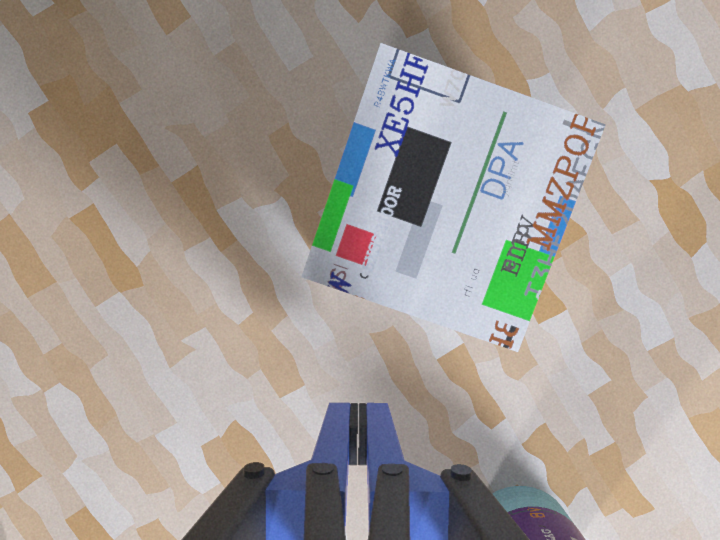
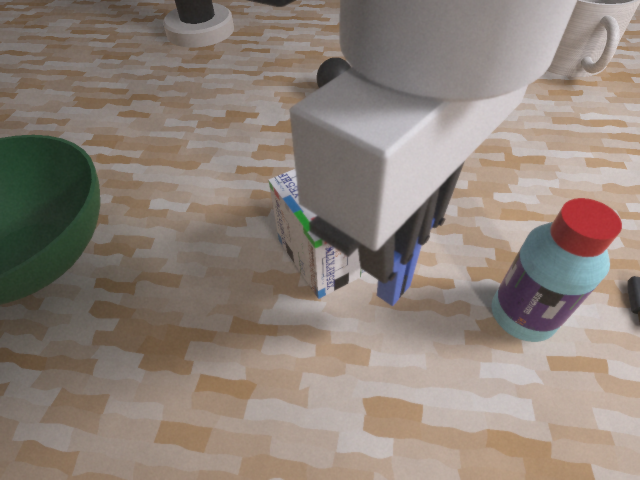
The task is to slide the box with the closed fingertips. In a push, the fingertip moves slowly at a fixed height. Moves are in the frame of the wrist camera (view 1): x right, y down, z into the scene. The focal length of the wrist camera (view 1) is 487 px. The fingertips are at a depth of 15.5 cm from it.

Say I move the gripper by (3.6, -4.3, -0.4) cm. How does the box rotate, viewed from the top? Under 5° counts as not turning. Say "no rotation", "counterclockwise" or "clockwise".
counterclockwise

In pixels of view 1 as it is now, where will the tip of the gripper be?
(474, 285)

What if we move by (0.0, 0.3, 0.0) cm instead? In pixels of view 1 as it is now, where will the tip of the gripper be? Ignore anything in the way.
(356, 430)

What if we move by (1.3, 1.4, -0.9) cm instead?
(401, 476)

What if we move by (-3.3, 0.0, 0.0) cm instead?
(256, 420)

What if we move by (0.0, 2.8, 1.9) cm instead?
(358, 483)
